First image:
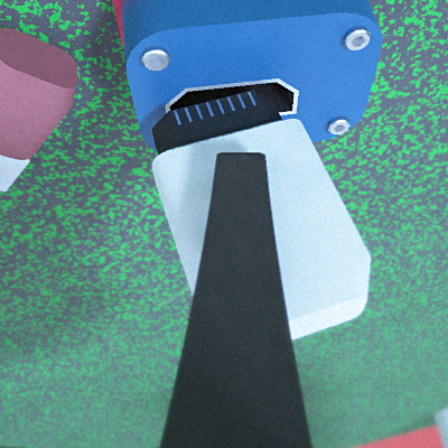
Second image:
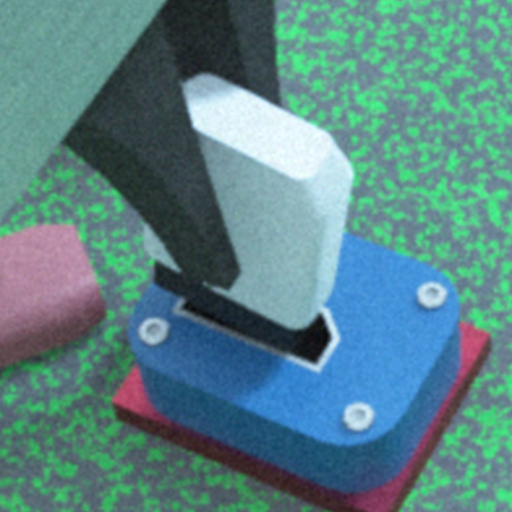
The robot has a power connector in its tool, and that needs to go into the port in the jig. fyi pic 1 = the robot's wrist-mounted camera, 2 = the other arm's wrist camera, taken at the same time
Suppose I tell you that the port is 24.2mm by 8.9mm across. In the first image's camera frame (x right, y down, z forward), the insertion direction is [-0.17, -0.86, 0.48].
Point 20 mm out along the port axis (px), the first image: (249, 188)
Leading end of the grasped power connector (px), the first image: (212, 115)
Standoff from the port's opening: 2.2 mm
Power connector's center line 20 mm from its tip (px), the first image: (247, 196)
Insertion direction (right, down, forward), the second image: [0.02, 0.59, 0.81]
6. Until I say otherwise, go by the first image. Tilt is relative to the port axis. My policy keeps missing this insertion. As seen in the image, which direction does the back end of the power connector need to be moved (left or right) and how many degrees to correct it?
Left, 10 degrees
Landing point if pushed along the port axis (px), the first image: (211, 106)
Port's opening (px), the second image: (261, 315)
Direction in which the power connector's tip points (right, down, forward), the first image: [-0.35, -0.81, 0.48]
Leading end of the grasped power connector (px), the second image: (235, 299)
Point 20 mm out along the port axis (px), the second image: (246, 239)
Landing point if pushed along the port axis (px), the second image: (236, 307)
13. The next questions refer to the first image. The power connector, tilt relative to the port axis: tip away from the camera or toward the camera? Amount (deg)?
1° away
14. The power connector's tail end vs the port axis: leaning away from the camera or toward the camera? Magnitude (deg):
1° toward
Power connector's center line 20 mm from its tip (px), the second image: (242, 228)
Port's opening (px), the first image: (232, 102)
